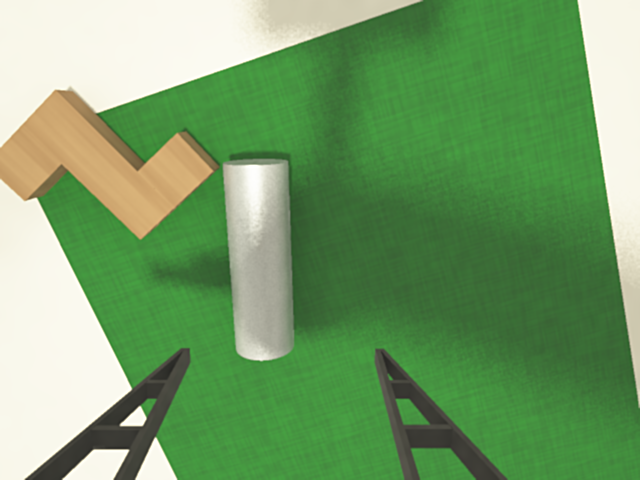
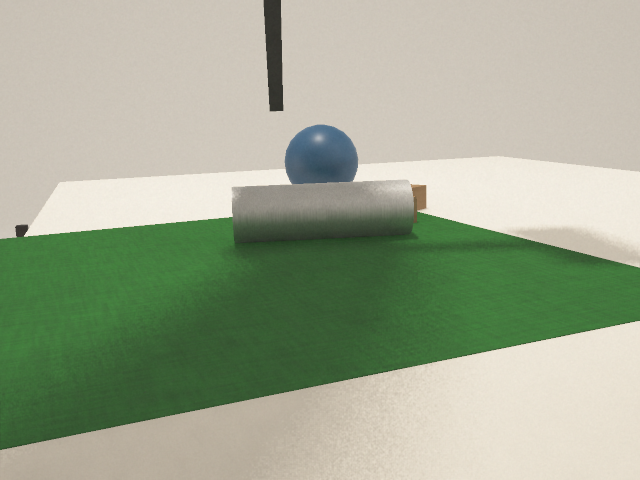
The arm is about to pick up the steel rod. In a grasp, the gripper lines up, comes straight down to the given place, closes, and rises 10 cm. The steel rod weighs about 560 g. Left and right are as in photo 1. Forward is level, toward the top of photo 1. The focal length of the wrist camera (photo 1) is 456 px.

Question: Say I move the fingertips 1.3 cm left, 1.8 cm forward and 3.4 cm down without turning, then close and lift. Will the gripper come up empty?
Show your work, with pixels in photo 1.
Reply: Open fingertips: [176, 282] and [337, 283]
Their height above the table: 3.6 cm
Way in: clear.
Between the pads: nothing. They close 0.6 cm short of it.
Answer: Yes.
